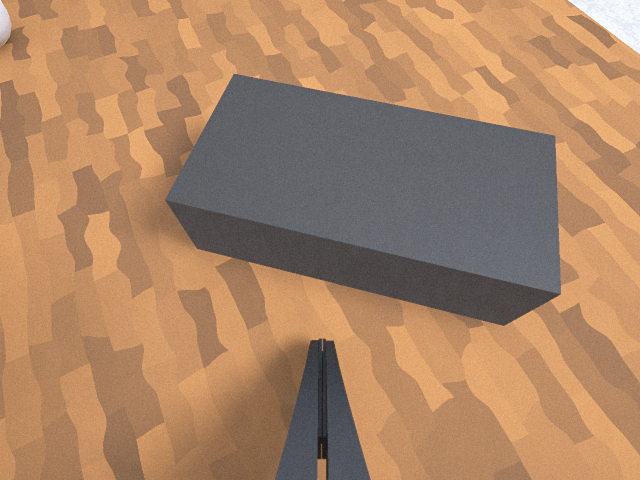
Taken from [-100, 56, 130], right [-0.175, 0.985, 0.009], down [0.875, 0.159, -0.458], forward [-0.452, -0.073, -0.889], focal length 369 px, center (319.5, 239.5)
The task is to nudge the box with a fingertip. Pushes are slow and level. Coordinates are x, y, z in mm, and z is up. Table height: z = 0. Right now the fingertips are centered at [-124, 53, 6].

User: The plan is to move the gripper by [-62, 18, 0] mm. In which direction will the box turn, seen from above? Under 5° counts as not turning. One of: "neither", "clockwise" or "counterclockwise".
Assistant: counterclockwise
